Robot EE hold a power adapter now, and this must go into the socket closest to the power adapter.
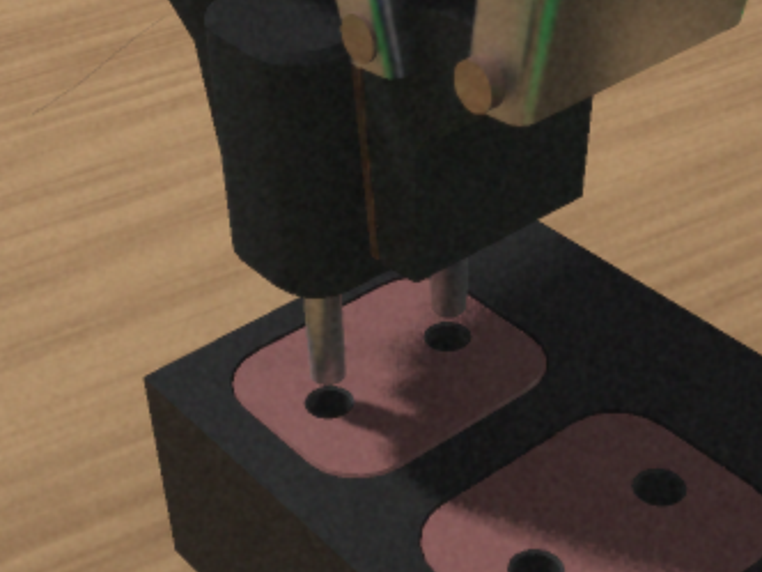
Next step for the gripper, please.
It's lined up and straight, so push it straight in.
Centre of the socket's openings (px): (389, 368)
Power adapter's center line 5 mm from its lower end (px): (388, 310)
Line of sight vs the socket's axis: 50°
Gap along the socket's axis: 0.0045 m
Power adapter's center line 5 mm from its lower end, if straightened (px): (388, 309)
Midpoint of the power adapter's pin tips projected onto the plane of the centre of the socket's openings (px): (390, 370)
